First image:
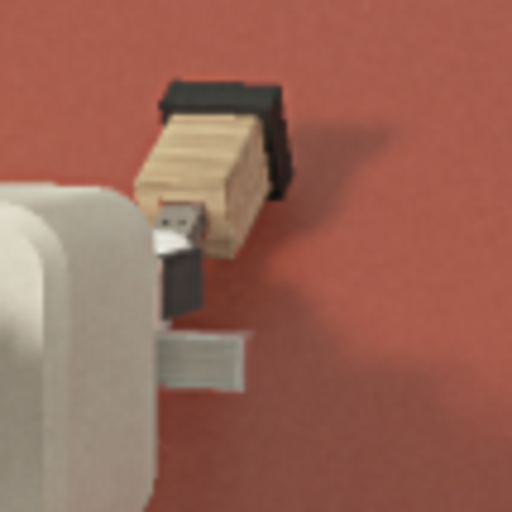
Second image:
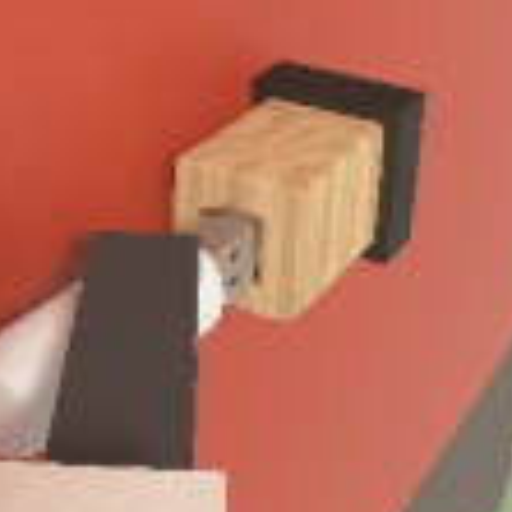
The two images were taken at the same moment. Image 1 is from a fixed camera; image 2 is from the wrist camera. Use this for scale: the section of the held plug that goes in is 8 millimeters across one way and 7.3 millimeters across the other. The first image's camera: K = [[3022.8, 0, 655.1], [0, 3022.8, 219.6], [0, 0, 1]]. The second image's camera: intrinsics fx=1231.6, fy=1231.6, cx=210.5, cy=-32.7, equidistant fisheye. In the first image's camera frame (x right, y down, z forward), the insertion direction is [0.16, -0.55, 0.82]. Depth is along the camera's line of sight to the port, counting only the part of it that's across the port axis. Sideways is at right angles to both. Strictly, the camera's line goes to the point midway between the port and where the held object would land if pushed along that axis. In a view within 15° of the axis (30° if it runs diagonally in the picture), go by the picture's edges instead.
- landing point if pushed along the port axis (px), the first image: (185, 219)
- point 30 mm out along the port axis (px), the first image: (140, 305)
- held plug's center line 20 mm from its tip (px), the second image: (141, 309)
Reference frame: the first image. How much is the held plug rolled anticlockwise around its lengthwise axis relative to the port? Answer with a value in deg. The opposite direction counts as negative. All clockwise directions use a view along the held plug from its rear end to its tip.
1
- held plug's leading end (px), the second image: (231, 243)
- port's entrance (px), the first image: (185, 219)
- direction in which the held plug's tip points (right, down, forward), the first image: [0.17, -0.58, 0.80]
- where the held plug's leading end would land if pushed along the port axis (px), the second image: (232, 242)
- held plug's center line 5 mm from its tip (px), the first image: (178, 235)
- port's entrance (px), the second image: (232, 242)
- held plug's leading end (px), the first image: (185, 220)
